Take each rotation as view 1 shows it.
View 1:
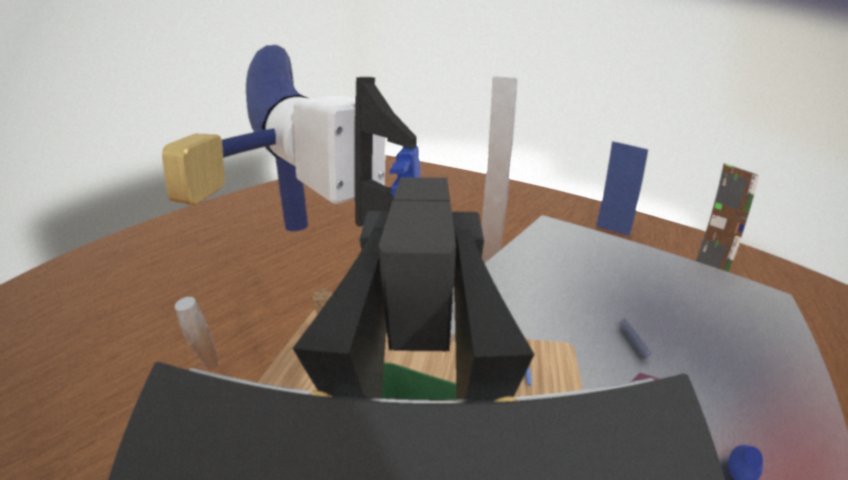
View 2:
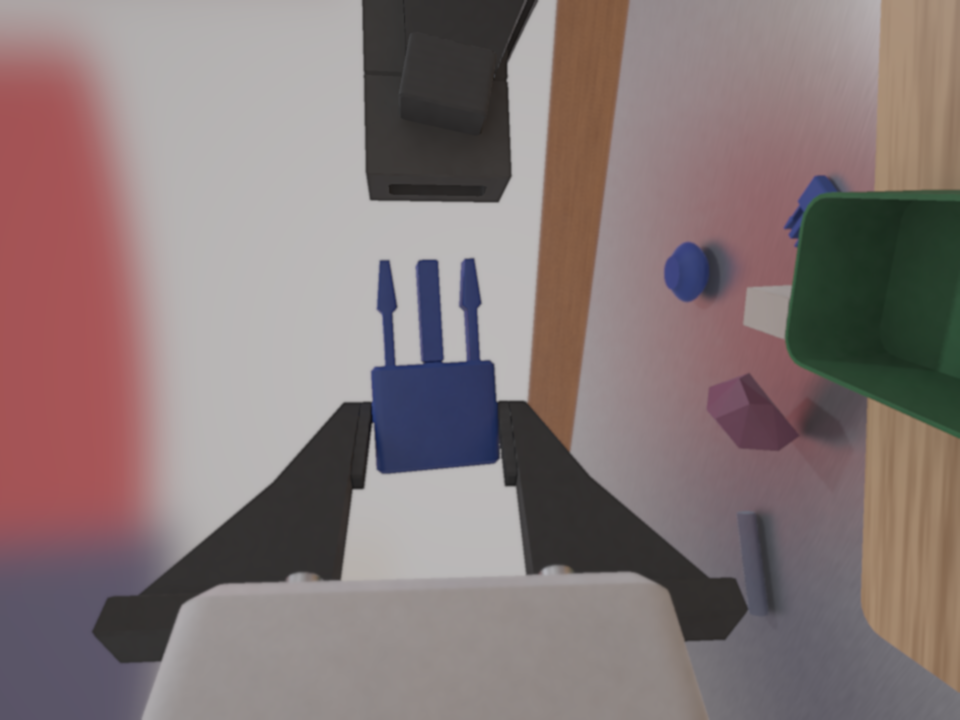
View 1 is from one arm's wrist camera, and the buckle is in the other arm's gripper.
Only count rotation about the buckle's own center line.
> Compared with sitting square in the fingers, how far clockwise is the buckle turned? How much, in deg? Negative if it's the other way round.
-7
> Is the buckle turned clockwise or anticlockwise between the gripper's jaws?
anticlockwise
